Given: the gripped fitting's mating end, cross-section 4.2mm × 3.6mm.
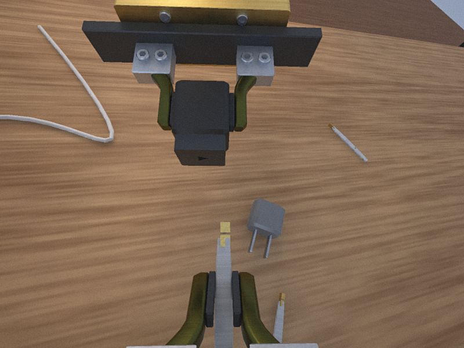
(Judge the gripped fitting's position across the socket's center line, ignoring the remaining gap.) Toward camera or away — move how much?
4 mm away from the camera.
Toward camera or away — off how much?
4 mm toward the camera.
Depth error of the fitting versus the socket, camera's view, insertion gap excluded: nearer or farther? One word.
nearer
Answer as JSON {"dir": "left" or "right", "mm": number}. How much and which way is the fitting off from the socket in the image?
{"dir": "right", "mm": 9}
